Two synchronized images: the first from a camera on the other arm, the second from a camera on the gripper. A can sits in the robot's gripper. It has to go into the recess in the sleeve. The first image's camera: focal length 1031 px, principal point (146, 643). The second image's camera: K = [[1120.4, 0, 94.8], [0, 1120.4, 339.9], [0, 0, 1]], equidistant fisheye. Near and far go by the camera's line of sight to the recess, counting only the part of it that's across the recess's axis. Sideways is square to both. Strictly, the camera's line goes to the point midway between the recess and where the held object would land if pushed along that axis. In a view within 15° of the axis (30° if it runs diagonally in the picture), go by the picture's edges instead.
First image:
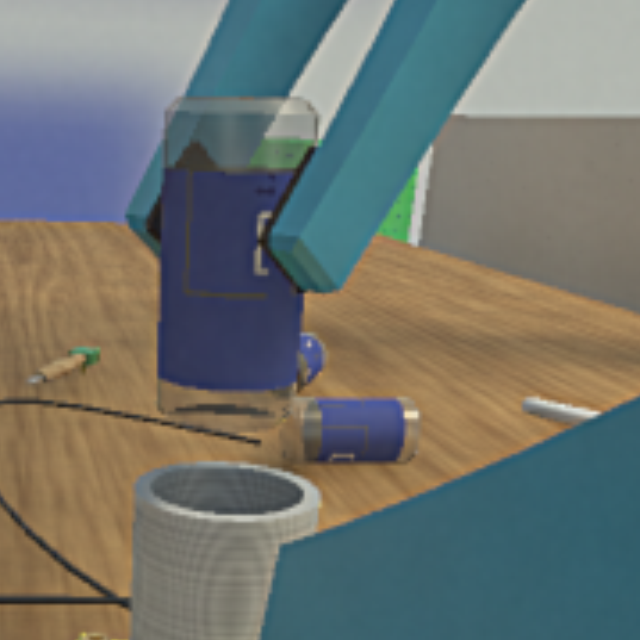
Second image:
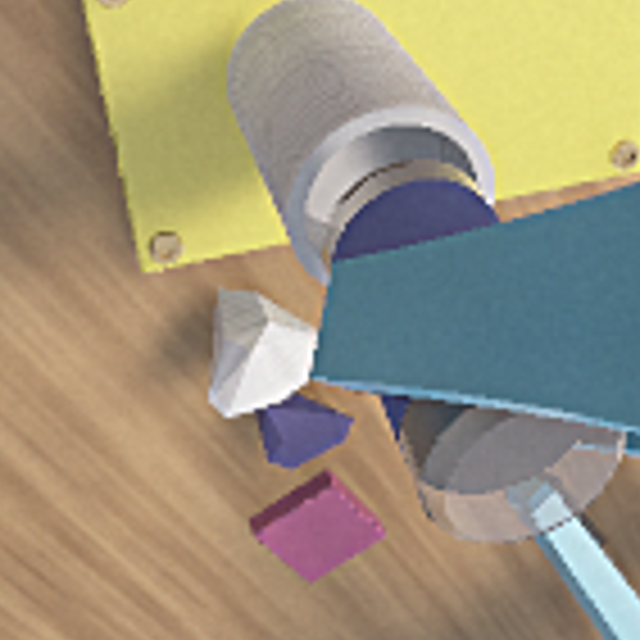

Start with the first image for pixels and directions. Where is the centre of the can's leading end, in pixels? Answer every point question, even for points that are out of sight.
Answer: (224, 418)
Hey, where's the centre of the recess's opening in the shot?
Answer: (226, 489)
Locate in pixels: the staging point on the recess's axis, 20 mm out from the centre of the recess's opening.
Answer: (235, 372)
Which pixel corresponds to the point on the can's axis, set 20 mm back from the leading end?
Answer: (231, 296)
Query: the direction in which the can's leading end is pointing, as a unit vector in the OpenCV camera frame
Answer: [-0.02, 0.89, 0.46]
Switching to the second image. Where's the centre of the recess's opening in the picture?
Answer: (393, 207)
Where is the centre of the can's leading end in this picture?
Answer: (401, 229)
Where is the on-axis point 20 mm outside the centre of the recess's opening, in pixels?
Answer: (438, 282)
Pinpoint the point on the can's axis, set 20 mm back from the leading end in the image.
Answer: (449, 315)
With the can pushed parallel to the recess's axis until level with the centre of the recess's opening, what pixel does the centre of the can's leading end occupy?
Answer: (378, 189)
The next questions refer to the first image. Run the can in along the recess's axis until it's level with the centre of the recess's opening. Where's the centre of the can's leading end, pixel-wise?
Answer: (219, 481)
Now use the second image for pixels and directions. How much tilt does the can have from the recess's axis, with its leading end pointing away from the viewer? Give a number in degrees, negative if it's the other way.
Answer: 0
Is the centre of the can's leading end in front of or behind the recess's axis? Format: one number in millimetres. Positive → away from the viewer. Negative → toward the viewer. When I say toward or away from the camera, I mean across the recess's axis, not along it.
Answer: -4.1
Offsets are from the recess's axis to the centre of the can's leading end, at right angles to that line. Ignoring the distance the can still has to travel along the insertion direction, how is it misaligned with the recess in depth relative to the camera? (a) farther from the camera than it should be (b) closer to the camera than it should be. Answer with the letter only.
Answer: b
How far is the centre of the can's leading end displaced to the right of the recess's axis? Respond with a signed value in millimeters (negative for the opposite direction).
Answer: -0.6
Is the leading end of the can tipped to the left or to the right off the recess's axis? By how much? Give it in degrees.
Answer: 1° right
